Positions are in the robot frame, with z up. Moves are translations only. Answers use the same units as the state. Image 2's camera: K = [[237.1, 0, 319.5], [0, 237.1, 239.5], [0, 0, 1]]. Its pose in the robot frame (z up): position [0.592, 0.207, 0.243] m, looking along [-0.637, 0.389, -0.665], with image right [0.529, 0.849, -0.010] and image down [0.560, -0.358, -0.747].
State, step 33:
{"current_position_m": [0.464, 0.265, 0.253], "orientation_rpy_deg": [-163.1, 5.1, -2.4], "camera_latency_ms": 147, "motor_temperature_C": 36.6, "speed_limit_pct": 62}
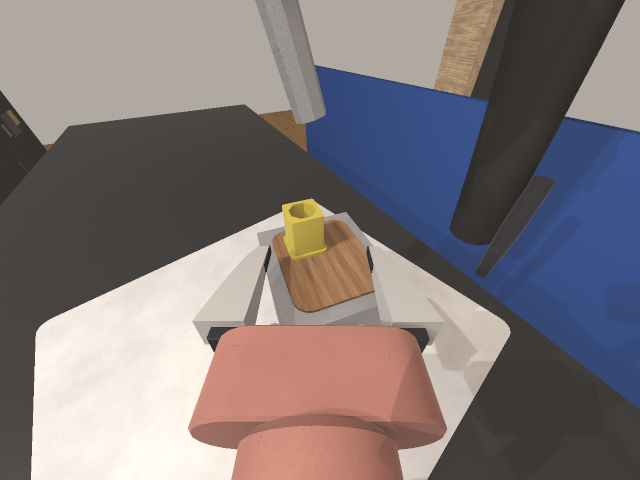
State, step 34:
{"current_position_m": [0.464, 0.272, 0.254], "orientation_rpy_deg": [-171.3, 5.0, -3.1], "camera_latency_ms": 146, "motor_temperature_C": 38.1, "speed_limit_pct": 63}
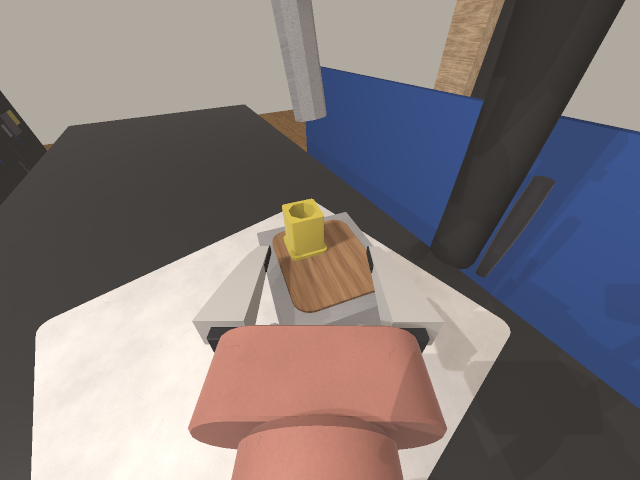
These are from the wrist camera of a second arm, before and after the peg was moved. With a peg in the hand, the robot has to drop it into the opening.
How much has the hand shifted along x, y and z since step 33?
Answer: [0.000, 0.007, 0.001]

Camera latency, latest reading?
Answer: 146 ms
